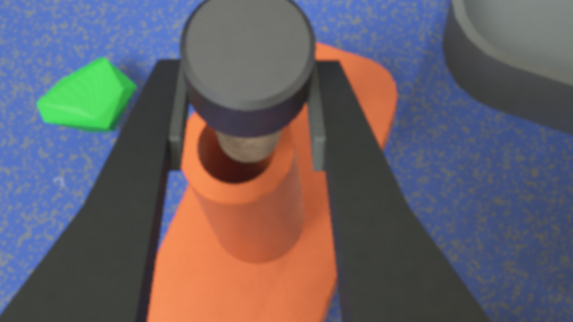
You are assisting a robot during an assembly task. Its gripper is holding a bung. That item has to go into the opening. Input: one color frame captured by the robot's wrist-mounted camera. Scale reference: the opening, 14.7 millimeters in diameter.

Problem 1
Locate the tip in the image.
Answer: (248, 131)
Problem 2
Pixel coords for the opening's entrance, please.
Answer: (236, 145)
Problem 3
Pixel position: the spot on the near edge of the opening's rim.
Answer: (246, 182)
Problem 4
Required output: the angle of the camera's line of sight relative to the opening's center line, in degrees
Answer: 20
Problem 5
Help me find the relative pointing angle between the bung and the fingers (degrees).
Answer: 52
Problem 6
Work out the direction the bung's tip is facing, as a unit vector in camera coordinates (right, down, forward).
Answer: [-0.02, 0.49, 0.87]
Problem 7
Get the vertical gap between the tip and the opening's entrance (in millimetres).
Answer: 7.5
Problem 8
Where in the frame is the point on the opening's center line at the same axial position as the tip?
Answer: (231, 131)
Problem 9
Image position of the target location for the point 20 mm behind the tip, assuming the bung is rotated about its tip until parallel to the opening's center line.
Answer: (236, 87)
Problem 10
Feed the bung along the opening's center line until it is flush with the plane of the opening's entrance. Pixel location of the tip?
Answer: (252, 146)
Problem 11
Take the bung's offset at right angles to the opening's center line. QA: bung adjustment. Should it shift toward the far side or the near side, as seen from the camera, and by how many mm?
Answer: Far side, 1.0 mm
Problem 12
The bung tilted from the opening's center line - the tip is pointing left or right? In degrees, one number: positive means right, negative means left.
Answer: -5
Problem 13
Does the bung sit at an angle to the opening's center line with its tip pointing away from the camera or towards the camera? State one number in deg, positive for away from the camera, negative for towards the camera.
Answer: 3
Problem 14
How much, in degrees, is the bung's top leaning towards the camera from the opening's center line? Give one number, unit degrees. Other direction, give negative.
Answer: 3
